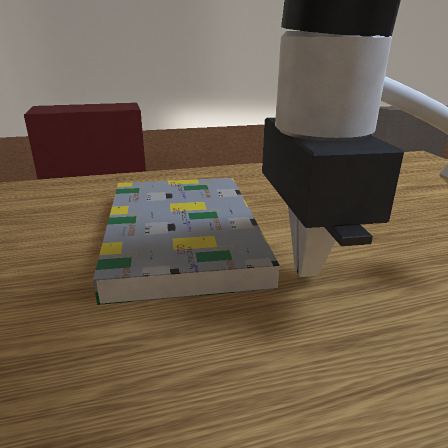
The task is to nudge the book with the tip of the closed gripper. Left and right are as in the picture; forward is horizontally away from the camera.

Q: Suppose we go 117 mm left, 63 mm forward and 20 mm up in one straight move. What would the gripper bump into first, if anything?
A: The book
